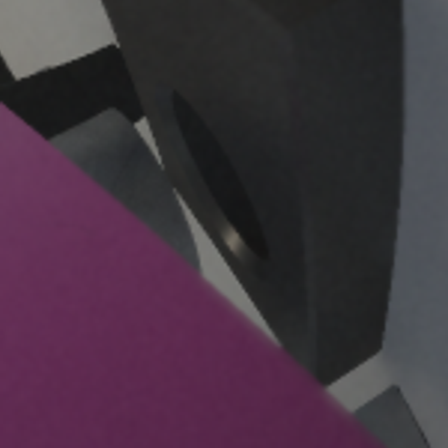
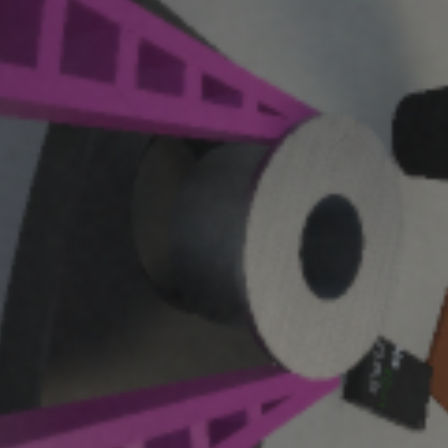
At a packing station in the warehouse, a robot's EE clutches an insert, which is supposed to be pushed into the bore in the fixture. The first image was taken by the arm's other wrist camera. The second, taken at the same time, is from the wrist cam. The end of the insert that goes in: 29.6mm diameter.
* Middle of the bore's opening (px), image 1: [211, 181]
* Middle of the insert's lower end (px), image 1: [152, 199]
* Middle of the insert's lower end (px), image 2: [233, 234]
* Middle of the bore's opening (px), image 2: [199, 211]
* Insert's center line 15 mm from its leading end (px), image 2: [295, 242]
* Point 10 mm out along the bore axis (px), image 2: [239, 211]
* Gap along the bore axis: 9.8 mm
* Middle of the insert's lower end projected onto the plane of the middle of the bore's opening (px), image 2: [194, 234]
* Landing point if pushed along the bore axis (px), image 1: [207, 166]
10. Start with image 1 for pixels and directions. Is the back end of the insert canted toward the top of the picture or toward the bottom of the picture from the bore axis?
Up
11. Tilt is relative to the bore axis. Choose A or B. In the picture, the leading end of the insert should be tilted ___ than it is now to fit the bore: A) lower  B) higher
B
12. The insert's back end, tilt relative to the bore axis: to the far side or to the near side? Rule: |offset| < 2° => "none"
Near side
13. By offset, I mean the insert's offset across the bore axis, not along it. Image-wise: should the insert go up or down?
Down
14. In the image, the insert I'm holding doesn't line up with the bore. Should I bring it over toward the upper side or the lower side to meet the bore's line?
lower
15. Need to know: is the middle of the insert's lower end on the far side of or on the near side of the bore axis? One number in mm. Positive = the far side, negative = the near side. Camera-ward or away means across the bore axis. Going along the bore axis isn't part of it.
-3.2
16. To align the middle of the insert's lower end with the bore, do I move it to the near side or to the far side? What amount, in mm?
3.2 mm to the far side
